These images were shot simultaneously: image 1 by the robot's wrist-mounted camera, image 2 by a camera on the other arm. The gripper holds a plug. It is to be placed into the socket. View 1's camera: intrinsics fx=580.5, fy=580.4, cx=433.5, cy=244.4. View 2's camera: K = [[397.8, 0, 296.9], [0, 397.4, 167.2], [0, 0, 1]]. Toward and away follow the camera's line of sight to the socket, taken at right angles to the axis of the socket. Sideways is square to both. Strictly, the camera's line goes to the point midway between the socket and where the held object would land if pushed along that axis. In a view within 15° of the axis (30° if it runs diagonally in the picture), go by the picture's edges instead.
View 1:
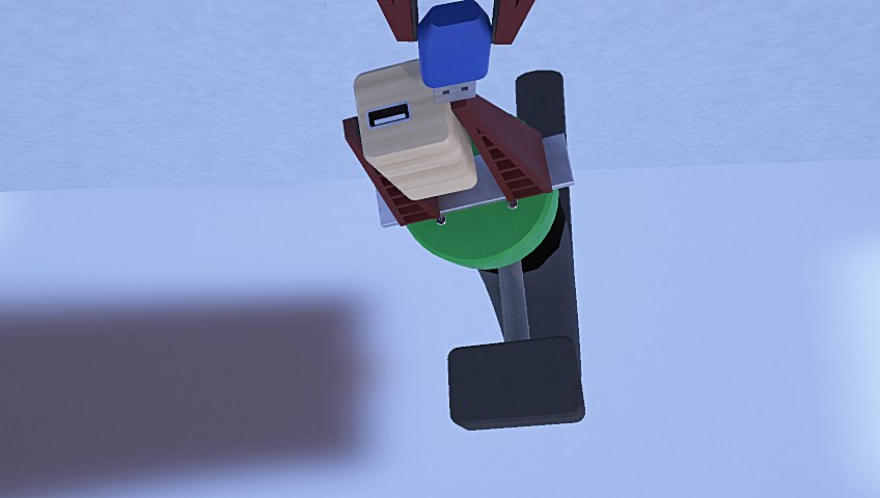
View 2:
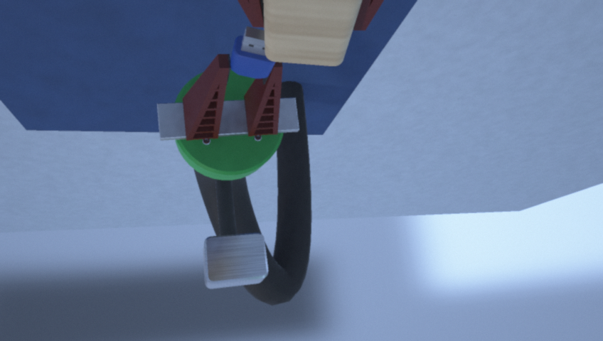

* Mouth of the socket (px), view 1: (388, 115)
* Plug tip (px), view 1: (453, 94)
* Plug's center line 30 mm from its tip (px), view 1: (454, 26)
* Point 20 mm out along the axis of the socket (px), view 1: (367, 88)
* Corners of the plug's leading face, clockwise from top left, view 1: (431, 91), (472, 84), (475, 97), (434, 105)
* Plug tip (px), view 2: (261, 34)
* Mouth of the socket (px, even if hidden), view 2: (316, 35)
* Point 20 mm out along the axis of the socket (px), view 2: (311, 64)
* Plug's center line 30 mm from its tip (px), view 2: (250, 66)
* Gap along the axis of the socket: 2.9 mm
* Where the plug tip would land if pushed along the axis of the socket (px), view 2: (261, 30)
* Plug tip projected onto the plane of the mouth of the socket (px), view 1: (455, 98)

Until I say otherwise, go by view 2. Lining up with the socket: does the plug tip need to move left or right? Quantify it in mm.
Right, 20.5 mm

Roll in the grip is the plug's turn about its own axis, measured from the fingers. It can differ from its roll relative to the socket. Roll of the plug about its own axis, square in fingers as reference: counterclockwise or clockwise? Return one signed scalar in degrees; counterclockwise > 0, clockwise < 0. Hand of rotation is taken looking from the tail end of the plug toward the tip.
14

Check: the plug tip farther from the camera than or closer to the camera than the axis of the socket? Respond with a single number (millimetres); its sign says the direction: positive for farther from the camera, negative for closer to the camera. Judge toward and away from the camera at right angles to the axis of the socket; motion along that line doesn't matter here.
0.1

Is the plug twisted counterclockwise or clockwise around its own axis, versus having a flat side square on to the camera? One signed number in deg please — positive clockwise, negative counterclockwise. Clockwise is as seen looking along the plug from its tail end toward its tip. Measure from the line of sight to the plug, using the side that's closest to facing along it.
10

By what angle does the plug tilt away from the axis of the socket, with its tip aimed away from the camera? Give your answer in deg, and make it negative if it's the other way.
-7

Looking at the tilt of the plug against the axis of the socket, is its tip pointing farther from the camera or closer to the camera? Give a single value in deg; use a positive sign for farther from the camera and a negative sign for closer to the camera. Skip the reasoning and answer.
-7

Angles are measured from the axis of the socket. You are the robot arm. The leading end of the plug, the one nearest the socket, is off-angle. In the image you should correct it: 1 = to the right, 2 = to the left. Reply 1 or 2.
2

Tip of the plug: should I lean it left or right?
Left.
